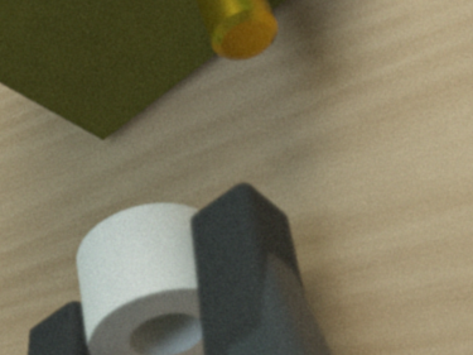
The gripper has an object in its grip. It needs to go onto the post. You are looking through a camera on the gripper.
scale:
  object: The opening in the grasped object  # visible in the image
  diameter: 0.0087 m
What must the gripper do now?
Tilt the object's tail end 3.7 degrees away from the viewer, pivoting on its leading end. Move the object 18.4 mm to the right and 19.0 mm toward the viewer. Then push it straight on.

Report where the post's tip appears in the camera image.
[247, 40]

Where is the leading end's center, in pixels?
[149, 249]

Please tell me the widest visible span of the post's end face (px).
54

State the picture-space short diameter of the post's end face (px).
36

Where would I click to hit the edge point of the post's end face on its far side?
[250, 58]

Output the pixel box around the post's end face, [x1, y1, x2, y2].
[221, 20, 272, 60]

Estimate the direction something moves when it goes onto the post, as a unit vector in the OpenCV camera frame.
[-0.23, -0.72, 0.66]

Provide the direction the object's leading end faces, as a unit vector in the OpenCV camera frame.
[-0.19, -0.68, 0.71]

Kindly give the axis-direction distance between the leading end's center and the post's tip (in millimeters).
10.5

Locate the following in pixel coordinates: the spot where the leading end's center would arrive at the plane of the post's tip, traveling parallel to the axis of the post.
[133, 183]

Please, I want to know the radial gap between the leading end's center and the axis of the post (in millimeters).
26.5
